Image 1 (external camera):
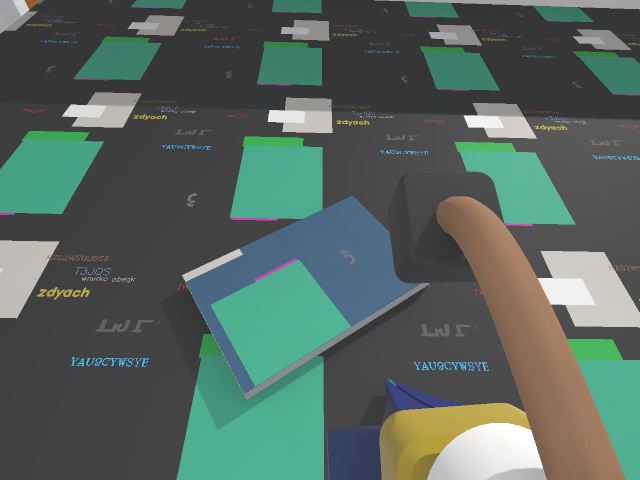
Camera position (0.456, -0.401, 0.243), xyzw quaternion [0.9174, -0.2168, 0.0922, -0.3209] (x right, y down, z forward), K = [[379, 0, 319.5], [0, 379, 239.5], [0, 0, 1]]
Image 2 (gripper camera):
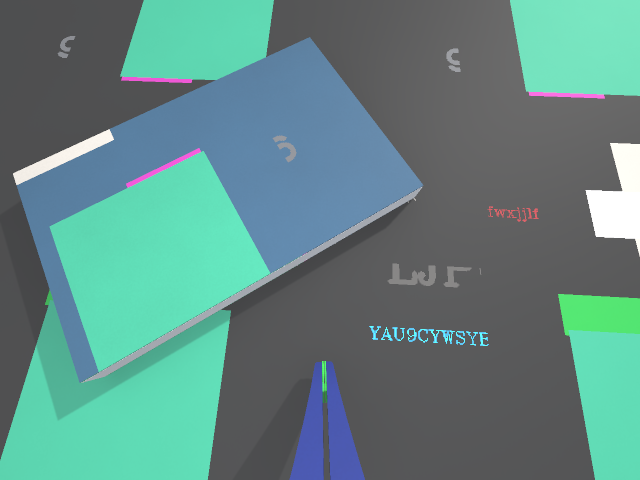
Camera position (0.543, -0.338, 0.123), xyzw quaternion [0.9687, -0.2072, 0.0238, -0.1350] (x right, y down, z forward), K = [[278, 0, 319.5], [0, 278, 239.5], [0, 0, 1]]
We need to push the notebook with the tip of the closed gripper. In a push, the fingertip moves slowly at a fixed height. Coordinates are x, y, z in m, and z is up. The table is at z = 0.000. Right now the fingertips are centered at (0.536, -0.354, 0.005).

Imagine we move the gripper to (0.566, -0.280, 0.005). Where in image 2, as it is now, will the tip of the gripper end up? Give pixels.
(316, 181)

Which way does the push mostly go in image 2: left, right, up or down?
up

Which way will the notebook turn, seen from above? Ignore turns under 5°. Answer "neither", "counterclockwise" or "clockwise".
counterclockwise
